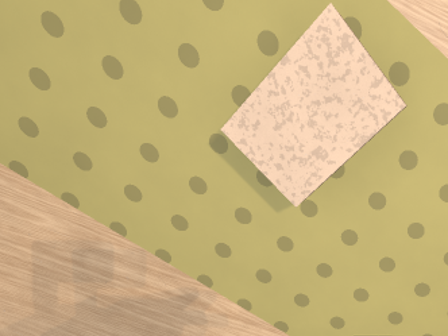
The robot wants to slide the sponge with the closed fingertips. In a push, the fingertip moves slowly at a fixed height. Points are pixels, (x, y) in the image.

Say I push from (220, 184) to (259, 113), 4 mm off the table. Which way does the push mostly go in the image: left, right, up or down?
up

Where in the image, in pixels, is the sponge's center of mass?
(317, 117)

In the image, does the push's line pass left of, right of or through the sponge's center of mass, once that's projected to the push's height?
Left of it

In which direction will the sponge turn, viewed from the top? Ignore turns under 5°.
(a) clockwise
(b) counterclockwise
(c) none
a
